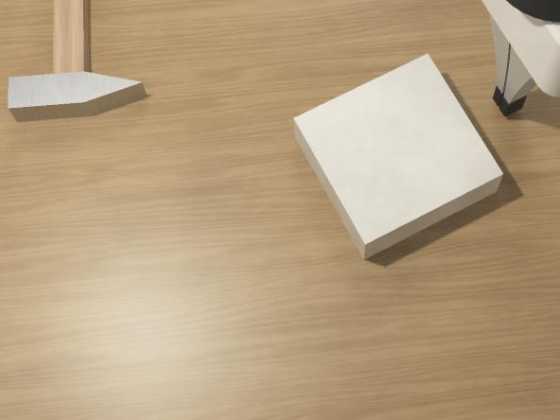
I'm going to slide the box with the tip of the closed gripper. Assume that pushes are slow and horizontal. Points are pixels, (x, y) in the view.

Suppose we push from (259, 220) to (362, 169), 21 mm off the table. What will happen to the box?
It slides along with almost no turn.
